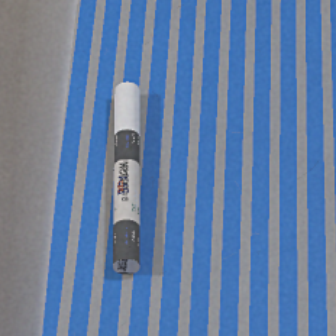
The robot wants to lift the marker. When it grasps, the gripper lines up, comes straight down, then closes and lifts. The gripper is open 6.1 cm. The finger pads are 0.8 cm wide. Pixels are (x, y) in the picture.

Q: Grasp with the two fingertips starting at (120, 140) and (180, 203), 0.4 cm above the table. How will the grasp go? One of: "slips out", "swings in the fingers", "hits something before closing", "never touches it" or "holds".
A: hits something before closing
